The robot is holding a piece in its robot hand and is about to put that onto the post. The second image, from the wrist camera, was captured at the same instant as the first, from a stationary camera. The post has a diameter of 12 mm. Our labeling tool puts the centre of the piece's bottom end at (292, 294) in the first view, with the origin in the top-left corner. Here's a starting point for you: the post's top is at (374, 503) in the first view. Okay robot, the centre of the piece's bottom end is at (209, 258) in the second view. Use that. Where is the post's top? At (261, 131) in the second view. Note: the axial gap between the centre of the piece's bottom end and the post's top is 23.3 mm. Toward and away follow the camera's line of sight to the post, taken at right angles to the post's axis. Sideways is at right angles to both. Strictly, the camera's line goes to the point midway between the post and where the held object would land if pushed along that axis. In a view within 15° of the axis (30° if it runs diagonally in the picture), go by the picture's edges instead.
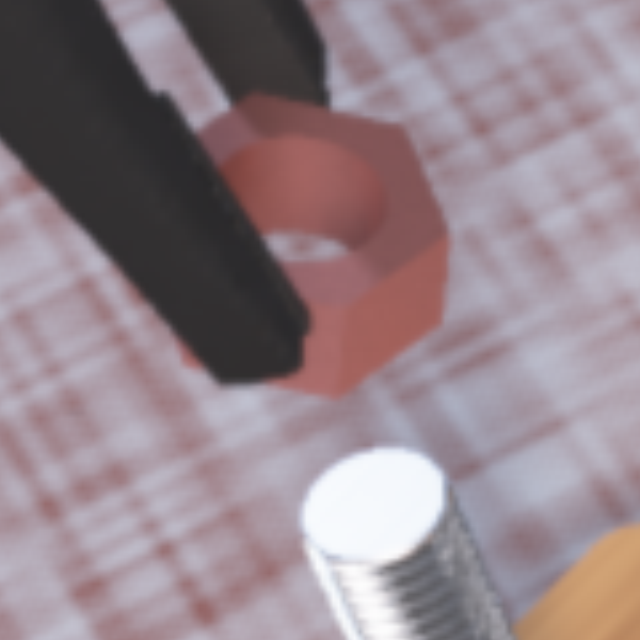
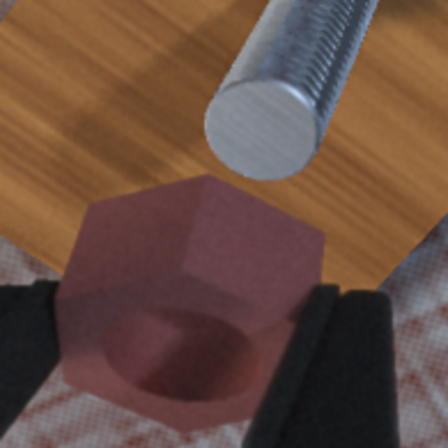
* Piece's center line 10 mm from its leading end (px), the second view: (183, 354)
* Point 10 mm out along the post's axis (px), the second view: (238, 178)
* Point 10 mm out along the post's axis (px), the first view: (336, 418)
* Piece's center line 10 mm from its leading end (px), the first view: (298, 200)
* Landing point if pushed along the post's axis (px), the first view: (382, 497)
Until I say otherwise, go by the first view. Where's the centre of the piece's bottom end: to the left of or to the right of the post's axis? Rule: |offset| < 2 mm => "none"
none
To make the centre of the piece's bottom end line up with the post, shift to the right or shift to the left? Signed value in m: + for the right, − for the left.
-0.001
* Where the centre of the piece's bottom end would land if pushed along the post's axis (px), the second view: (268, 136)
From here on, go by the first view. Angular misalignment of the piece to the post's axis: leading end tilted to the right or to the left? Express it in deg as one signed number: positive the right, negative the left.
-18
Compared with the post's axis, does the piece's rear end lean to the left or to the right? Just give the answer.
Right
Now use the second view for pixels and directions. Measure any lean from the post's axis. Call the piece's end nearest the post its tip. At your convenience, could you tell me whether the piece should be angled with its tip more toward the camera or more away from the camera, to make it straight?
Away
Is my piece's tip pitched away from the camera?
No.
